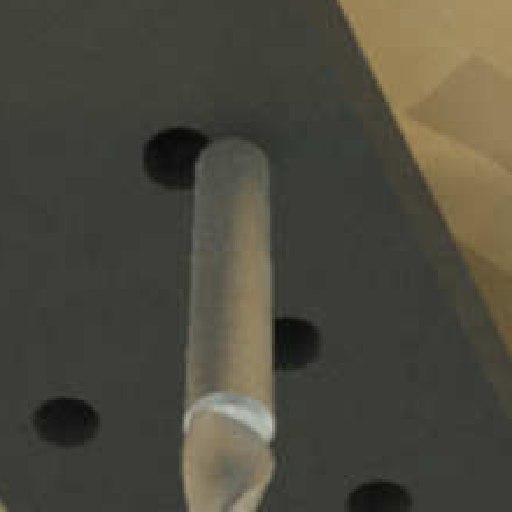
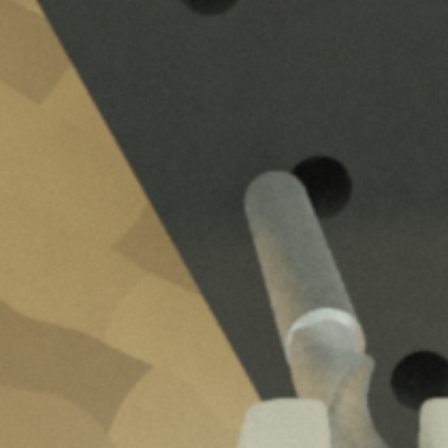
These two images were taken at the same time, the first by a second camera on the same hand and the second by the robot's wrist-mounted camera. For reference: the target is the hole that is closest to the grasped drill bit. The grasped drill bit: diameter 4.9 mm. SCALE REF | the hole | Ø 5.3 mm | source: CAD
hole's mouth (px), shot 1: [179, 158]
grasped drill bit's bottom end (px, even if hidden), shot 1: [232, 164]
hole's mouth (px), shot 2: [319, 187]
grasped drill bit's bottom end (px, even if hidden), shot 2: [274, 198]
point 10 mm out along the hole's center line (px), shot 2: [332, 231]
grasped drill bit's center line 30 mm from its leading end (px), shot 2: [334, 373]
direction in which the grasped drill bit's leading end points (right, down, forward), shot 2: [-0.09, -0.21, 0.97]
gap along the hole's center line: 1.2 mm
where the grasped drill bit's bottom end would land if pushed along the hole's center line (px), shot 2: [273, 193]
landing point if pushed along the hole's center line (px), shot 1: [231, 154]

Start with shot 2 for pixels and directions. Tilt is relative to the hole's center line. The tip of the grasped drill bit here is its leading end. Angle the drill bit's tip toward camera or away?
away

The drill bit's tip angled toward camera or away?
toward

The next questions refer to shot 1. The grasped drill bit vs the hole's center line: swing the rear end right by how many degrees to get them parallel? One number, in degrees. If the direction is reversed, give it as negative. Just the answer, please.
2.8

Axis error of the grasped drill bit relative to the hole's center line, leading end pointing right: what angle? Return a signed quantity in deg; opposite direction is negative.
2.8
